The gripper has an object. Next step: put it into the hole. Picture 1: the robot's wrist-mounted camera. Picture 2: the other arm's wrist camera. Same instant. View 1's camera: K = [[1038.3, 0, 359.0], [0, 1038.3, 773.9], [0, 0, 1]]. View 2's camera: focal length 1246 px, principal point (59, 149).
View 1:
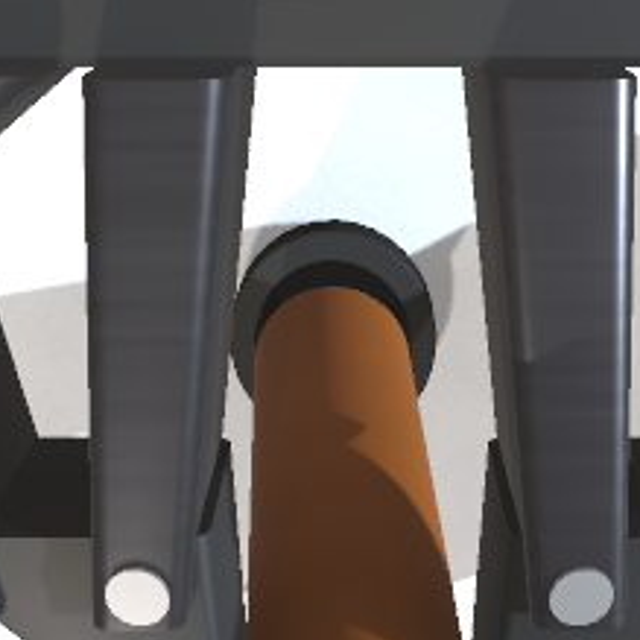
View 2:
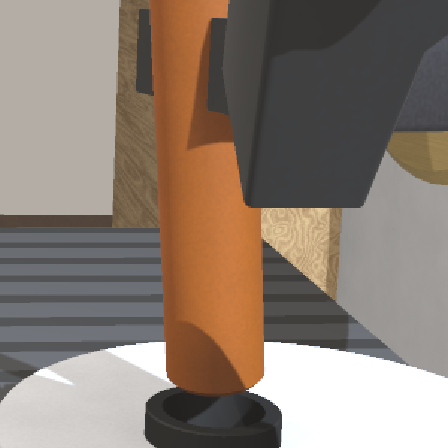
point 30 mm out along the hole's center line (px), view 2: (220, 275)
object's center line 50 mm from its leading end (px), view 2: (207, 157)
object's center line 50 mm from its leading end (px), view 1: (348, 579)

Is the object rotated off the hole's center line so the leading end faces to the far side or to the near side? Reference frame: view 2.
far side

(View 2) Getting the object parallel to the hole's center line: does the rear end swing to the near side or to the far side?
far side
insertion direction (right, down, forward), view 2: [-0.03, 0.99, 0.16]

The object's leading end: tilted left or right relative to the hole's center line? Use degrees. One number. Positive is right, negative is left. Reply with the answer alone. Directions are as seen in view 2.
+4
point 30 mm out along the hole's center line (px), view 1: (328, 426)
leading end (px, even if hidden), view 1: (331, 360)
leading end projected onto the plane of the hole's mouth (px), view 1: (332, 344)
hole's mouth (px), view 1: (333, 345)
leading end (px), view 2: (215, 377)
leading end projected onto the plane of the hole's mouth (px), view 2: (213, 408)
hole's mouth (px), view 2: (213, 408)
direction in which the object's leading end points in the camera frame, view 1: [-0.05, -0.73, 0.68]
